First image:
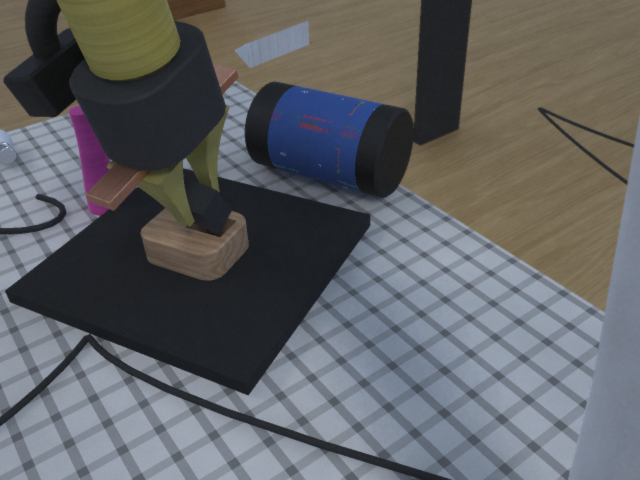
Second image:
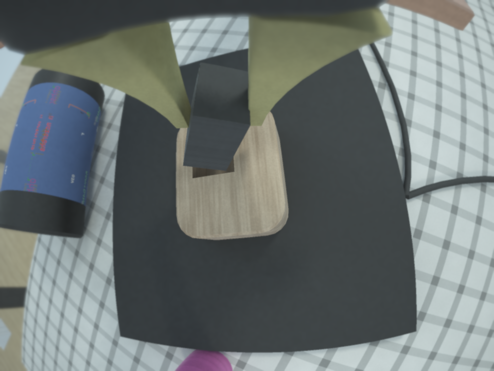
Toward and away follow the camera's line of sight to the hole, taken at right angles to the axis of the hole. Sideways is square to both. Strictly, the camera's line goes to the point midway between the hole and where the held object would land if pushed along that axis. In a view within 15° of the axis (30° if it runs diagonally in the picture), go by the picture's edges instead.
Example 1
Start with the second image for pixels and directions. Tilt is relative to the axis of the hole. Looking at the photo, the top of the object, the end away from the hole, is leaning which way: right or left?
right
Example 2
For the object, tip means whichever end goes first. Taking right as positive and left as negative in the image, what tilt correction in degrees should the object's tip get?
30°
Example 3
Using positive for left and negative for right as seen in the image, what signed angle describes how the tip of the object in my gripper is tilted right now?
30°
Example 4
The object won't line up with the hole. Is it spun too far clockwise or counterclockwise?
It's spun 4° too far clockwise.
